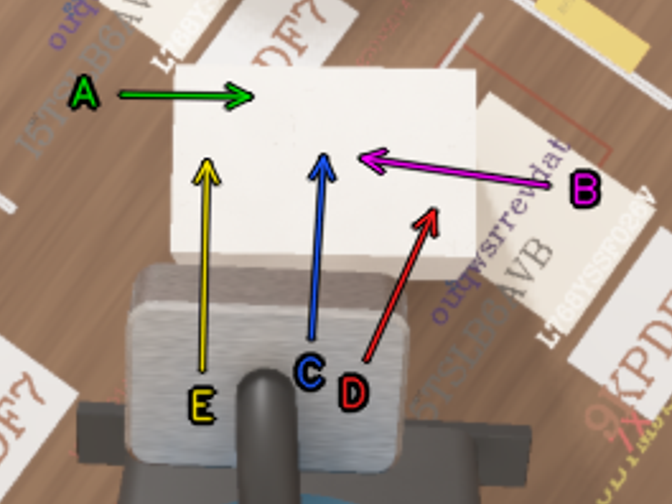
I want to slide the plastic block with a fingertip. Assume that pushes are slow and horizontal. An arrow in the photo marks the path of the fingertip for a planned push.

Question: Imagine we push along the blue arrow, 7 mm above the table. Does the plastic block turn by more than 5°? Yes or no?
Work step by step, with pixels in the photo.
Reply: The push goes from (311, 338) to (323, 157).
In the photo, it goes mostly up.
The center of mass is at (322, 177). Projected to the push's height, it's at (321, 190).
The push's line passes through the center of mass.
Pushing up, through the center of mass, slides it with almost no turn.
Answer: No
